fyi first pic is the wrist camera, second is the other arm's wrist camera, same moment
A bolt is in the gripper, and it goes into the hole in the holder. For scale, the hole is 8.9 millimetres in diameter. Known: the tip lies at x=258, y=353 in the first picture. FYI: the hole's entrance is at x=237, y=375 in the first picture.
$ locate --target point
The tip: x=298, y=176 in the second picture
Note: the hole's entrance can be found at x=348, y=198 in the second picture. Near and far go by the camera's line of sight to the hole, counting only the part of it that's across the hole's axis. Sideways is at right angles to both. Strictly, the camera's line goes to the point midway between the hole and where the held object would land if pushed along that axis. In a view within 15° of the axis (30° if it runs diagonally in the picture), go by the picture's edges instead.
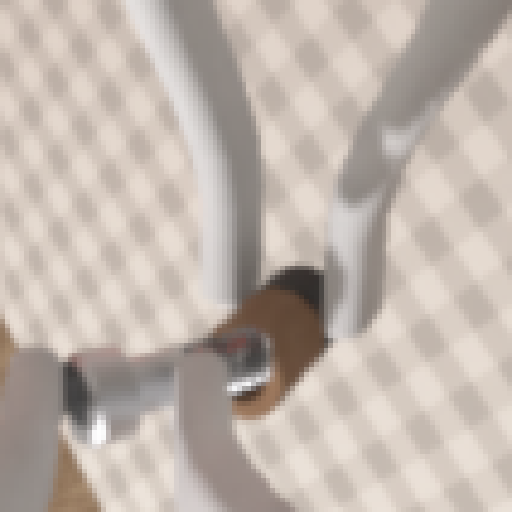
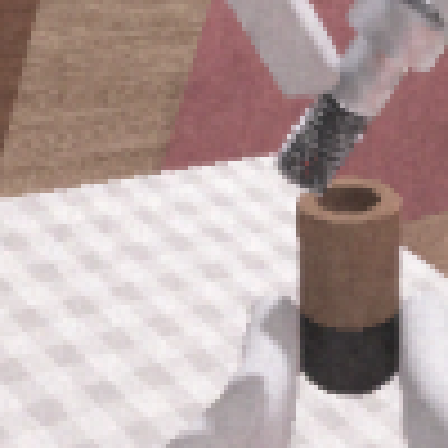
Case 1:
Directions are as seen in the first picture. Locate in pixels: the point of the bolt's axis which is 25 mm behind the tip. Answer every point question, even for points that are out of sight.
x=97, y=397

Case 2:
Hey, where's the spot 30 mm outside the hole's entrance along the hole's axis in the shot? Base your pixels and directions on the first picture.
x=139, y=474

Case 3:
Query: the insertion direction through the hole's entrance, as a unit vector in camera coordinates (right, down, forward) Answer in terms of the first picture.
[0.48, -0.21, 0.85]

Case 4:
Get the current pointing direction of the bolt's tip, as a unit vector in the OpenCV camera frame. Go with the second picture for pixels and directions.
[-0.53, 0.80, 0.26]

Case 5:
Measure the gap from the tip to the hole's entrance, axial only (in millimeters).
8 mm

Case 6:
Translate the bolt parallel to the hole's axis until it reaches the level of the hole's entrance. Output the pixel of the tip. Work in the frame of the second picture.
x=300, y=229

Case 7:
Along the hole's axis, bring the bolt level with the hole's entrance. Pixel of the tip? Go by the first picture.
x=280, y=331

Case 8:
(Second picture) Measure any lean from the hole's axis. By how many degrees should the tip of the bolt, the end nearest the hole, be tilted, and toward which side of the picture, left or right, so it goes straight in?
33° to the right

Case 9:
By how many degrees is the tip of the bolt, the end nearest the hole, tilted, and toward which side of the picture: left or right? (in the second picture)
33° to the left

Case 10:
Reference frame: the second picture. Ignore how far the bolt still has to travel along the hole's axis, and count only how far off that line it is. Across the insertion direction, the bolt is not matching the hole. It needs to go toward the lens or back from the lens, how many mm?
Back from the lens, 9 mm.

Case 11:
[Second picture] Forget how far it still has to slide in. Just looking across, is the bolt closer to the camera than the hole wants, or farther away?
closer

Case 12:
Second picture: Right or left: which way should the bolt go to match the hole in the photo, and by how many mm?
Right, 7 mm

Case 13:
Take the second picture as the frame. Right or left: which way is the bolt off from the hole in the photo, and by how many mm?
Left, 7 mm

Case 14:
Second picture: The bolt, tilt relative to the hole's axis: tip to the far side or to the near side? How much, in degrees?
0°

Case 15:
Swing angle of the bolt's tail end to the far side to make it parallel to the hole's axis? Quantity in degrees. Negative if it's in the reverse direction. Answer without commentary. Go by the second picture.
0

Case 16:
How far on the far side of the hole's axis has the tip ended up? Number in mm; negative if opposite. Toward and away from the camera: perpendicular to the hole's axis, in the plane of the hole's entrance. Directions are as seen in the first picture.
-11

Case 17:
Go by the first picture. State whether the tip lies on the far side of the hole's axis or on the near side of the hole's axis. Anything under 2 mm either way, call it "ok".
near side
